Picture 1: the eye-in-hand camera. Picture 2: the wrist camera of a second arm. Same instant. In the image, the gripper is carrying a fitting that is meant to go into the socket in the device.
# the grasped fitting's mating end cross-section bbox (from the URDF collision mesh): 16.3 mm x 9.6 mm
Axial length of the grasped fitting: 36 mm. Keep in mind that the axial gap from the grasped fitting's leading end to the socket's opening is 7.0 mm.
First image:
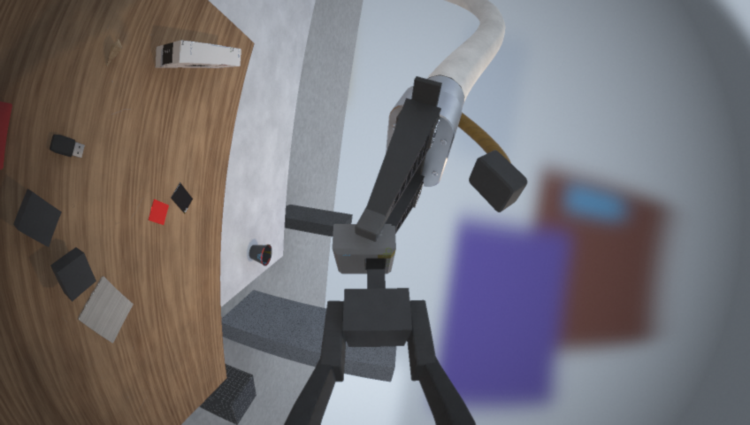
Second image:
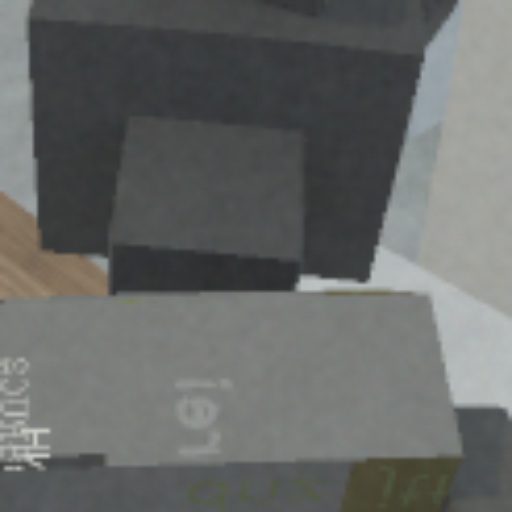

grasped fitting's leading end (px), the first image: (375, 276)
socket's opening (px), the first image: (375, 264)
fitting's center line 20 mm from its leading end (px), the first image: (376, 309)
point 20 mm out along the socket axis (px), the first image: (375, 298)
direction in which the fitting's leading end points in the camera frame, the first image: [0.00, -0.75, 0.66]
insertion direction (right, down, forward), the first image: [0.00, -0.84, 0.55]
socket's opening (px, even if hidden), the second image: (207, 353)
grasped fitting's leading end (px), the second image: (202, 286)
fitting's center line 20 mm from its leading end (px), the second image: (217, 126)
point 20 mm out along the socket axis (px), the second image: (192, 179)
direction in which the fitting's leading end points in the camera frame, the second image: [-0.09, 0.86, -0.50]
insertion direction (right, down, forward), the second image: [0.05, 0.86, -0.51]
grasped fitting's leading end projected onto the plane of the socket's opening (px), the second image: (208, 352)
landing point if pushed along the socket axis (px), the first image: (375, 264)
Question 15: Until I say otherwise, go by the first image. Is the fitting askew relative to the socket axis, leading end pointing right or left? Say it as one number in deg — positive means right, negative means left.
0
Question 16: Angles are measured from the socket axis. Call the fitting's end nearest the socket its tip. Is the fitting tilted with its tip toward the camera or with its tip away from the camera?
It's tilted 8° with its tip away from the camera.
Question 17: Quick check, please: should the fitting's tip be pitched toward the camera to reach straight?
Yes
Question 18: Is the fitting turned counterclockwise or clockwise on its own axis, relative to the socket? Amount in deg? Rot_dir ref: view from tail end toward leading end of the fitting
counterclockwise, 1°
